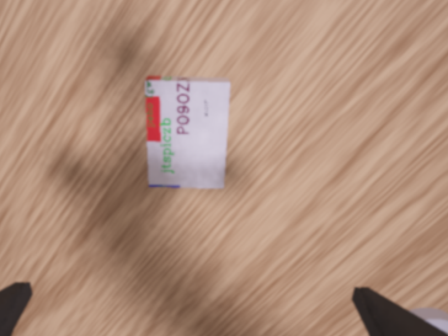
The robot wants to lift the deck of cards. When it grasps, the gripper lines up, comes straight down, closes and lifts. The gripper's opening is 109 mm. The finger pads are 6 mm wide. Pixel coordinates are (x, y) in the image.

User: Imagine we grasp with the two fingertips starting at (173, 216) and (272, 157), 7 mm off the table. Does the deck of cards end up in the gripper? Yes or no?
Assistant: No
